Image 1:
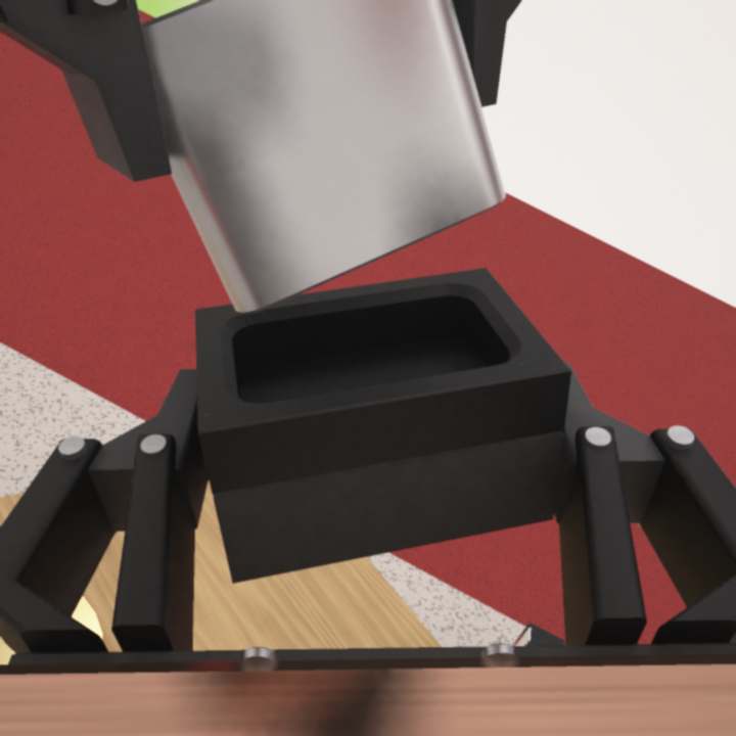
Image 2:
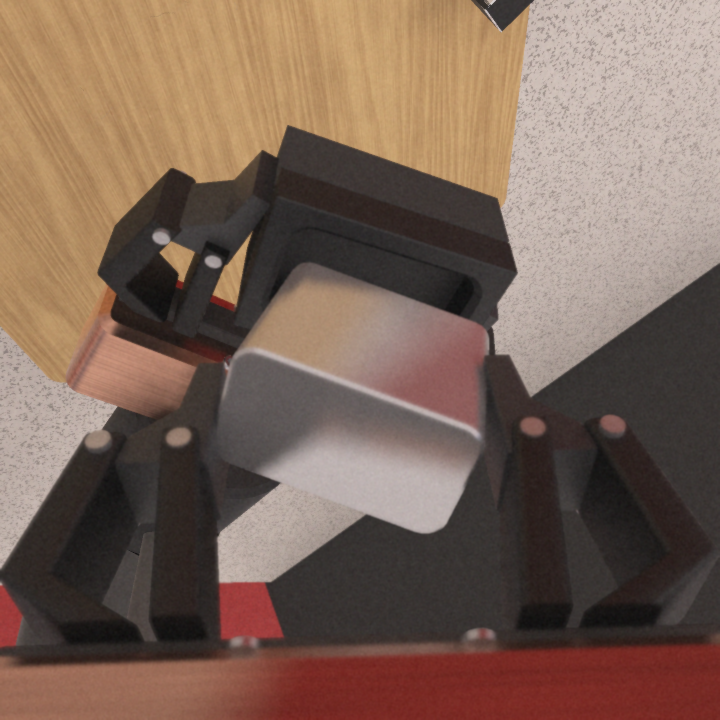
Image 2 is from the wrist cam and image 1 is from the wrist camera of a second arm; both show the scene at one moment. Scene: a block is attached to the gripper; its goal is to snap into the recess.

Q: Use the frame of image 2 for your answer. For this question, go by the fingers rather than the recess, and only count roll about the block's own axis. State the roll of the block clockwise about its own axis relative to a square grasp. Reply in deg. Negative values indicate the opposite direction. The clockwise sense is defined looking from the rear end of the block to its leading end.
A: 18.7
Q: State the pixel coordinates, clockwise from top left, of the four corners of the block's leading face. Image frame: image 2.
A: (298, 259), (492, 330), (450, 418), (271, 352)
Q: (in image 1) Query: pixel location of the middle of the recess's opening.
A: (365, 336)
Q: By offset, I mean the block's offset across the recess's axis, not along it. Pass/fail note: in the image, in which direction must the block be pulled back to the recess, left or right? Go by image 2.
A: Left
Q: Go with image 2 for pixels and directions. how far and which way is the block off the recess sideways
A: 1.3 mm right
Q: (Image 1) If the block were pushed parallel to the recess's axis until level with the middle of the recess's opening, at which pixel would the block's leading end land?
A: (365, 330)
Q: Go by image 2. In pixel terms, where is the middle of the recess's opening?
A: (371, 300)
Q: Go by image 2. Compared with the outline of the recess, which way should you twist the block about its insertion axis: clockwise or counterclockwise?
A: Twist it clockwise.
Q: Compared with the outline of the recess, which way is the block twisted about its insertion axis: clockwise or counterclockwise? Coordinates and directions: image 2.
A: It's twisted counterclockwise.
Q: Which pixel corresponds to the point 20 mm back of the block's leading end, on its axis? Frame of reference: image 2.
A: (363, 382)
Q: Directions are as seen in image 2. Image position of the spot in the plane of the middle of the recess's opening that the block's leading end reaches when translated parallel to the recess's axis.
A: (375, 294)
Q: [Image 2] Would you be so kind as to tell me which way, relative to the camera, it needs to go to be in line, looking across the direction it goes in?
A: Away from the camera
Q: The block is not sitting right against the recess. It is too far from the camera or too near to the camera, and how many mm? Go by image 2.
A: Too near to the camera, by 1.9 mm.
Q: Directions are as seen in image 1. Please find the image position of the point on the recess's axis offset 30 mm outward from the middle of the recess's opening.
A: (356, 186)
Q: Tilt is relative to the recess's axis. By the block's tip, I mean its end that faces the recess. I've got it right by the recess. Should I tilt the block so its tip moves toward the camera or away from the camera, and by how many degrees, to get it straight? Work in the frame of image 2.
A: Tip toward the camera, 15.5°
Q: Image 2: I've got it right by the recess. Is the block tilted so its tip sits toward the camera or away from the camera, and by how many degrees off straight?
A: Tip away from the camera, 15.5°
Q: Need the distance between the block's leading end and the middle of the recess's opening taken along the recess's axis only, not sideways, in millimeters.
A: 18.6
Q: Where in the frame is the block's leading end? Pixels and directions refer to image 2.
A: (377, 341)
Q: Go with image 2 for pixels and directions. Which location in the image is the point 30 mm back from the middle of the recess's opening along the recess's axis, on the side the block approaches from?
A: (373, 380)
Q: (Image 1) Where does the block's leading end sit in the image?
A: (360, 242)
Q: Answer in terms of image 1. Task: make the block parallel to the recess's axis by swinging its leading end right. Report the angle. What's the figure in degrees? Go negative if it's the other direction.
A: -16.9
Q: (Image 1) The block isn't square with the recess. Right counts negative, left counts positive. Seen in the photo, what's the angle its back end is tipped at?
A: 16.9°
